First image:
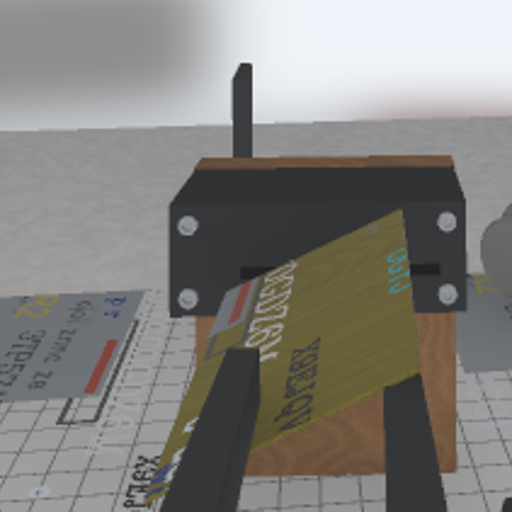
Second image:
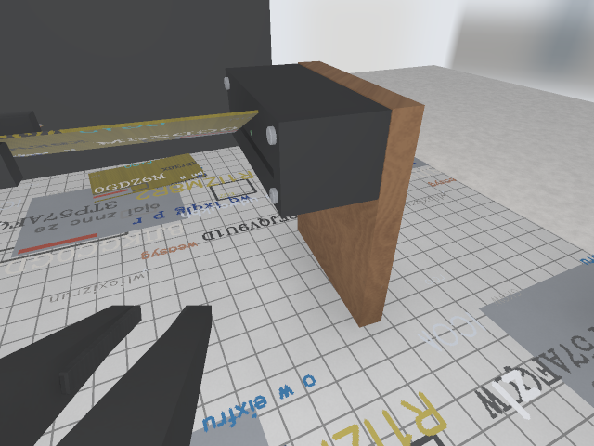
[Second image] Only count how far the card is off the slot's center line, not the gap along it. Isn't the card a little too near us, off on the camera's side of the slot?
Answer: No
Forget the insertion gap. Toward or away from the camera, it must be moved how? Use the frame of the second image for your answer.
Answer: Toward the camera
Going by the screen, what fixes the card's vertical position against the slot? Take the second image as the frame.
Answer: Bring it lower
